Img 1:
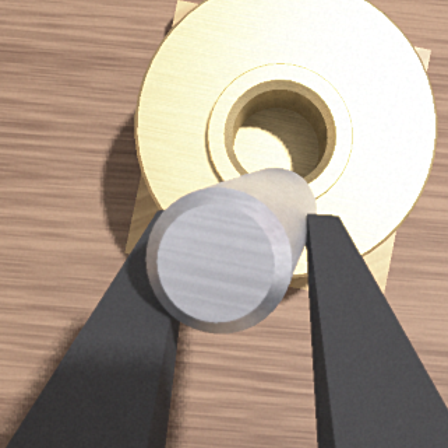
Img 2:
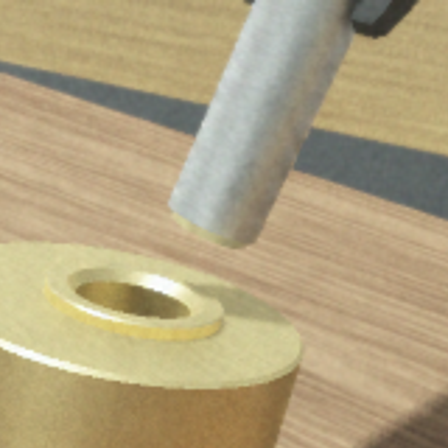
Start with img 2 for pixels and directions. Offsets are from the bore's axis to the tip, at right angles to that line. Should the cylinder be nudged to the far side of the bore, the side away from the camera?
No
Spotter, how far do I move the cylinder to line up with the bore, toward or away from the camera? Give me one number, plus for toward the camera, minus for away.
+15 mm
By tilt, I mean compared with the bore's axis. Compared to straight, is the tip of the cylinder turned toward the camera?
Yes
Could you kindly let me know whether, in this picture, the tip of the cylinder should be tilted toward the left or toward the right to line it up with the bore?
The tip should be tilted toward the right.
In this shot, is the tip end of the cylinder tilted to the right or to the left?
It's tilted to the left.
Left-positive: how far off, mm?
-11 mm
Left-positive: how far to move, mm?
11 mm
